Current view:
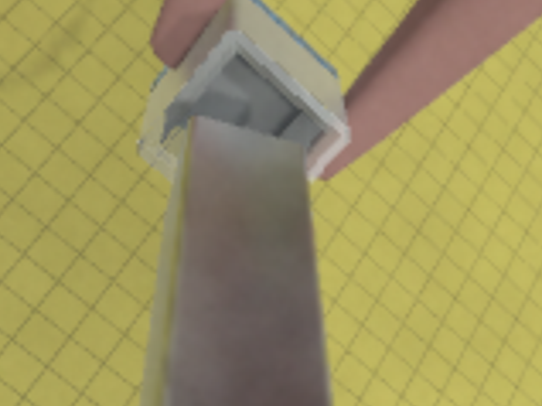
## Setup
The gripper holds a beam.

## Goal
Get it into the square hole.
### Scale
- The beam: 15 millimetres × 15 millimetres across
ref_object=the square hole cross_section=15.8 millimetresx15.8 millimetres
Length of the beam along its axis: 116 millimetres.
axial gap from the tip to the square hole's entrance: 11 mm
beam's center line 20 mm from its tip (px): (232, 256)
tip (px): (233, 186)
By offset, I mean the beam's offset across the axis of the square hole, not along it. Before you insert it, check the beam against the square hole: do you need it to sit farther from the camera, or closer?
Closer
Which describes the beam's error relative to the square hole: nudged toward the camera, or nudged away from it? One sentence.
It's nudged away from the camera.
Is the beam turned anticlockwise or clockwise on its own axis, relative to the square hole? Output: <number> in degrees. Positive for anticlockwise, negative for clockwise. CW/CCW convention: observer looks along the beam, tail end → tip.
25
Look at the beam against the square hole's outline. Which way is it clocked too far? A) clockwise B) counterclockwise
B
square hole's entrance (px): (243, 142)
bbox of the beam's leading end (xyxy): [162, 112, 308, 254]
